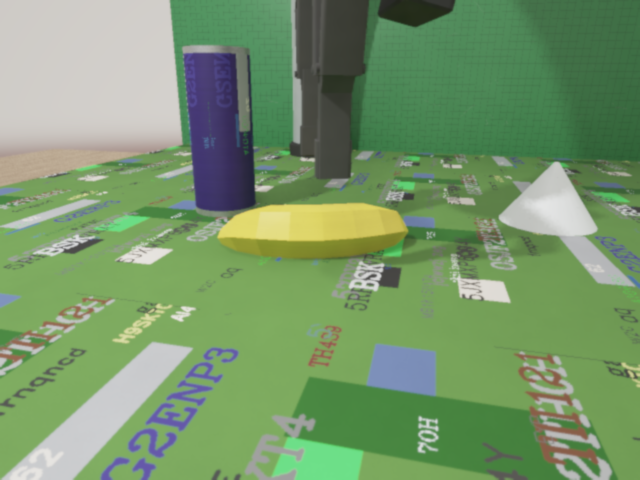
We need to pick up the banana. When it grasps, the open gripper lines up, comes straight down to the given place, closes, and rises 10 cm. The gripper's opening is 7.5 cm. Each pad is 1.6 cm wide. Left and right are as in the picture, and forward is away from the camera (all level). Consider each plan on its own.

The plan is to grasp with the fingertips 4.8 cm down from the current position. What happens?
It's held firmly, and lifts cleanly.

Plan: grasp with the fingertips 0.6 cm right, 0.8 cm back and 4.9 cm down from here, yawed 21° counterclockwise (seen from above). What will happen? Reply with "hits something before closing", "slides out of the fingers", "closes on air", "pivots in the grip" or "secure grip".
secure grip

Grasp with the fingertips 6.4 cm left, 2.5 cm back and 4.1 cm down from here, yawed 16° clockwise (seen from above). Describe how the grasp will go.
A finger hits the banana on the way in.

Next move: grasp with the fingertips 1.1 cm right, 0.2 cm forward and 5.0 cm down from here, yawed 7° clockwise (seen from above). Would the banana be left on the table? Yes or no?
No

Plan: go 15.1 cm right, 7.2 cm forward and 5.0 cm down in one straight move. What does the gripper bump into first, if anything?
Nothing

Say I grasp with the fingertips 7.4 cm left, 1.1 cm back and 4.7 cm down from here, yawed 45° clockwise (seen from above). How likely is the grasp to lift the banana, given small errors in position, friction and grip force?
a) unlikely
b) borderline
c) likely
a

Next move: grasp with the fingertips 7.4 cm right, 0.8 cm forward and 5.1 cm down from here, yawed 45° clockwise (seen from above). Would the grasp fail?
Yes

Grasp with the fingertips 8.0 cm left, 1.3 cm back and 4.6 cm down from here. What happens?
The fingers miss it, and close on air.

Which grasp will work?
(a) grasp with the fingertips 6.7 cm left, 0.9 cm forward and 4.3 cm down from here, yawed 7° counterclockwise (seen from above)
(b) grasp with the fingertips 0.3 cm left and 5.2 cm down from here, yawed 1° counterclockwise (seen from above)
(b)

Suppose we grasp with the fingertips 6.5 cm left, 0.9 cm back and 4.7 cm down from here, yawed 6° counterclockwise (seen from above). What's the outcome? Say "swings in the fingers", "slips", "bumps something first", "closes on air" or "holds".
slips
